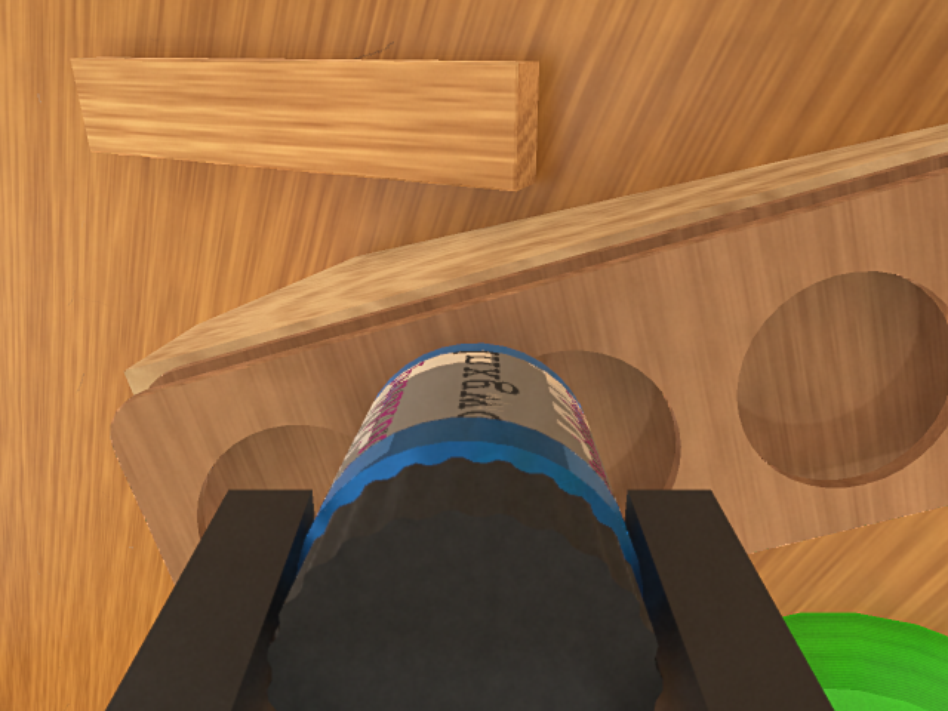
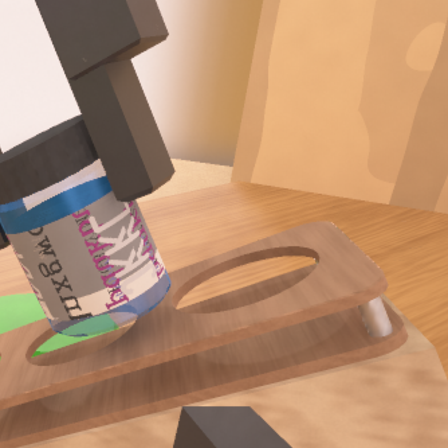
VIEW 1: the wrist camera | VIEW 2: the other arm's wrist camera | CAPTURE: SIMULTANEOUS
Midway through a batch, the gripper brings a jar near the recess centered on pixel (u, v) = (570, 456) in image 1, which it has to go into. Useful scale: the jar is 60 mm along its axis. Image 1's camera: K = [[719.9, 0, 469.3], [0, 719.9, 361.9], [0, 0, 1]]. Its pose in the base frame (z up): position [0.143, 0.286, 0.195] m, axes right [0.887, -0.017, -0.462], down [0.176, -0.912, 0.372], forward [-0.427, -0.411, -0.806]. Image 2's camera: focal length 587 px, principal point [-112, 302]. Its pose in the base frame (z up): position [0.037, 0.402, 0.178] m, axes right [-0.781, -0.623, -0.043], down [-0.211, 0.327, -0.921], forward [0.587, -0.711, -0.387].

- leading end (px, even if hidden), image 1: [476, 450]
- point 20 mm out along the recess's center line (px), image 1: [586, 507]
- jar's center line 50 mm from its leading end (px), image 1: [466, 627]
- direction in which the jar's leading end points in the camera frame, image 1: [0.03, -0.26, 0.96]
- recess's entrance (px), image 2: [79, 333]
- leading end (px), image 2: [110, 307]
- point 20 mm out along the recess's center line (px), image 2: [54, 285]
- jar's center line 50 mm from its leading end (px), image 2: [46, 169]
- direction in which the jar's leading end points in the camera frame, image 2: [0.47, 0.86, 0.20]
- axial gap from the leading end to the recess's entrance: 8.9 mm
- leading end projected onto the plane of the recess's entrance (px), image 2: [121, 330]
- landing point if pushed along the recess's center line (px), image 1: [475, 431]

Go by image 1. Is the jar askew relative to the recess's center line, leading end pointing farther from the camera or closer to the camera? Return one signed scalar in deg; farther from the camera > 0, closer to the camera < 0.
1

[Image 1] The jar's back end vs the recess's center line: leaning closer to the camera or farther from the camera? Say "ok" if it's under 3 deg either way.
ok

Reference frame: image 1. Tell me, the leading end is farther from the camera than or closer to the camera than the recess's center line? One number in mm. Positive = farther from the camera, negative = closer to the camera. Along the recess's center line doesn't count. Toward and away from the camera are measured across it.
-8.5

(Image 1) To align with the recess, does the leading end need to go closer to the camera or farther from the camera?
farther

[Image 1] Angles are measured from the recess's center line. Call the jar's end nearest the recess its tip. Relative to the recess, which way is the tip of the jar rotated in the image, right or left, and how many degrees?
Right, 2 degrees

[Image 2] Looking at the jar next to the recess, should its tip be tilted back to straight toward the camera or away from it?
Its tip should be tilted back toward the camera.
